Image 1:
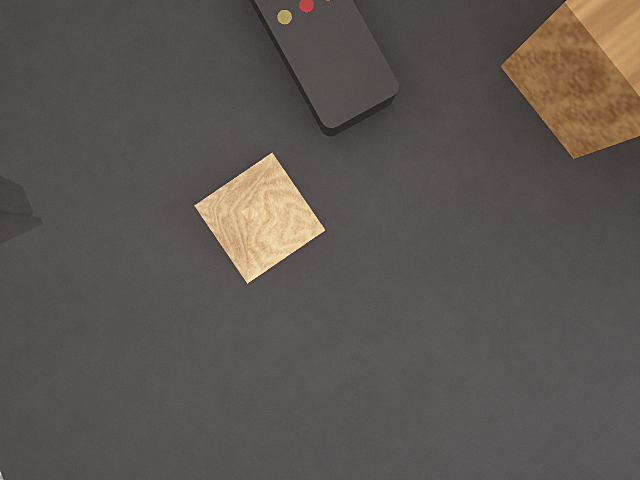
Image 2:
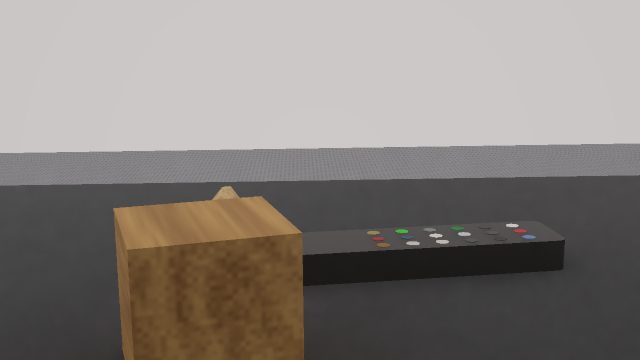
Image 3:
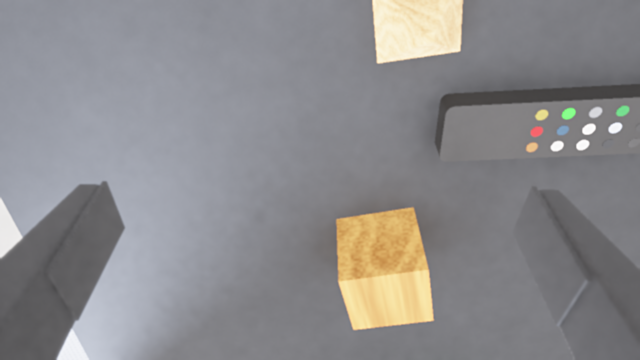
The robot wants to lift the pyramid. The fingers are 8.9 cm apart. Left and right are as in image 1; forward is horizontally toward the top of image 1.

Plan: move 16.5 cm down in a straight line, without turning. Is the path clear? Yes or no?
No
